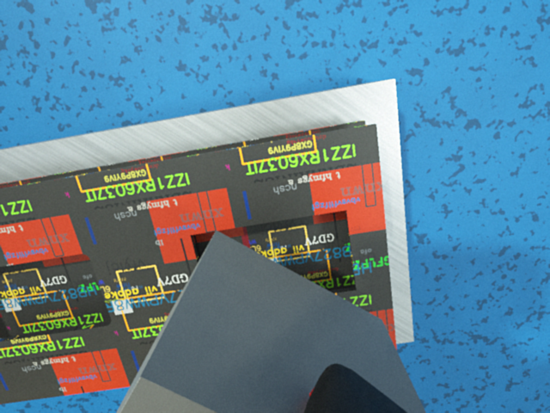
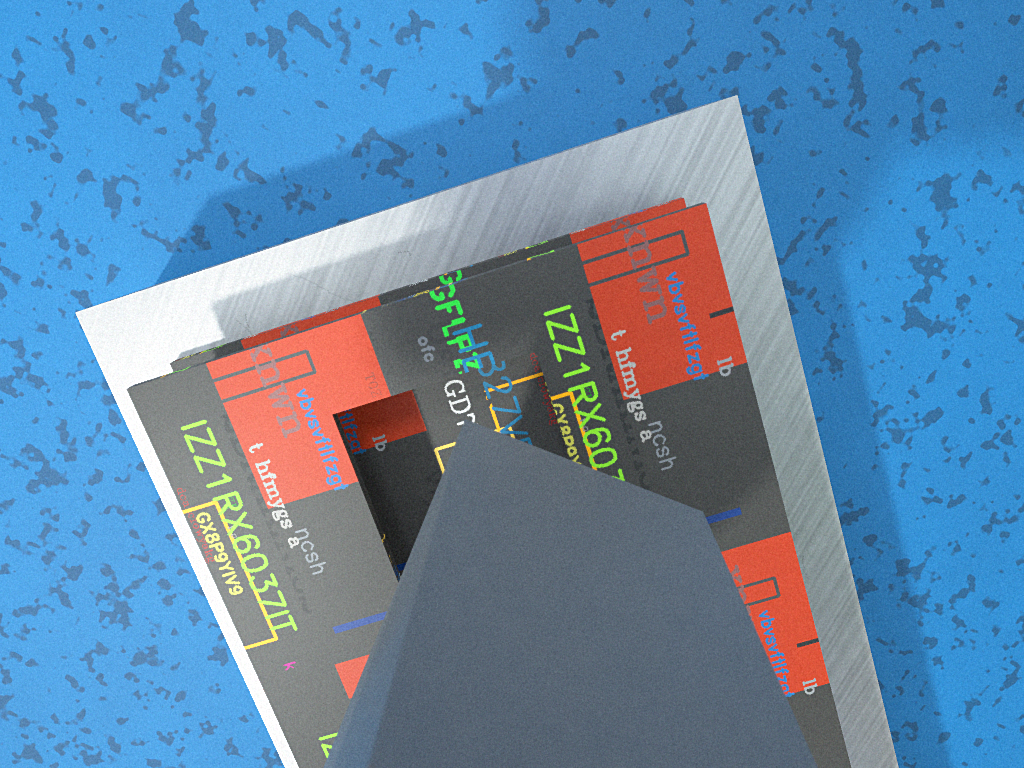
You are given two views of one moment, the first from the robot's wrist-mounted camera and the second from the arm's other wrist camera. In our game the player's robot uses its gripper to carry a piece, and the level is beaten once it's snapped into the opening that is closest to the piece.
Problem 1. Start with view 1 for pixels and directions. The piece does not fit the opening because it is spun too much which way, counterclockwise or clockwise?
clockwise
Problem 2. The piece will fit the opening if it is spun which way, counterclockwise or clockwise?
counterclockwise
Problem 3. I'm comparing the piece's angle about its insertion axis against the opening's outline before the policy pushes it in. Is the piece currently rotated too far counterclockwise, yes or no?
No.
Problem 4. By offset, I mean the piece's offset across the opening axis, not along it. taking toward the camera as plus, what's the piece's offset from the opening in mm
-1.5 mm
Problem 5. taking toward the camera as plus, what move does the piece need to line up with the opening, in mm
+1.5 mm
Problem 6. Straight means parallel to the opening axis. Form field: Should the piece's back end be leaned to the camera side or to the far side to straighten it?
The back end should be leaned 2° to the far side.
